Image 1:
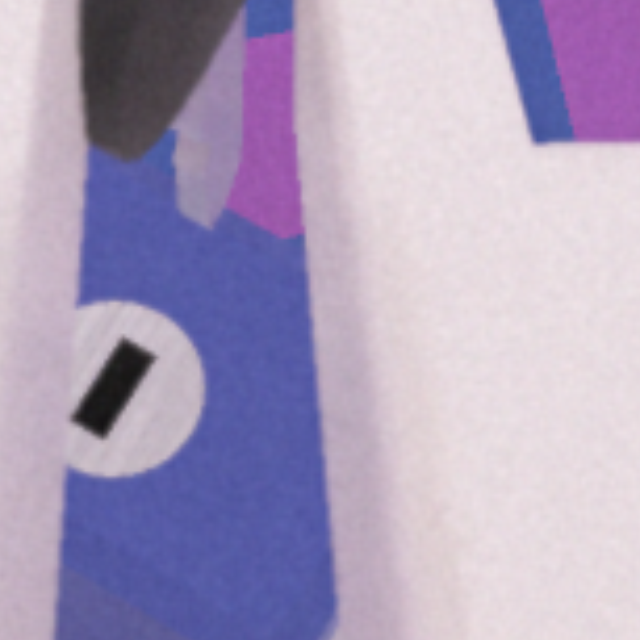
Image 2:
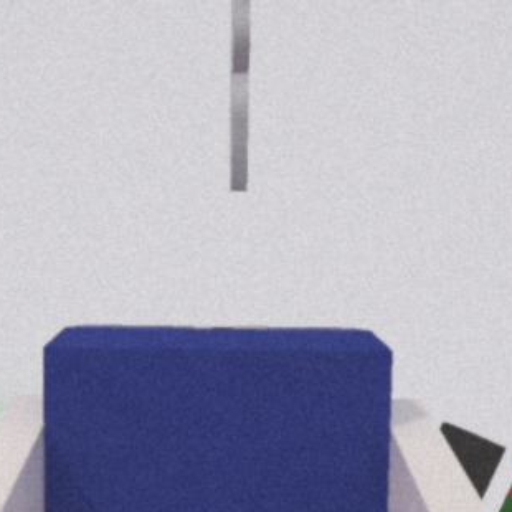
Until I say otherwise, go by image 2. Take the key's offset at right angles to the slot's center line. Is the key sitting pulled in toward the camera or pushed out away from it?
Pushed out away from the camera, 8 mm.
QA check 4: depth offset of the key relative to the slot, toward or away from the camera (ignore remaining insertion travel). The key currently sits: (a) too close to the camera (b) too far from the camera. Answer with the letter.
b
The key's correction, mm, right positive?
-2 mm
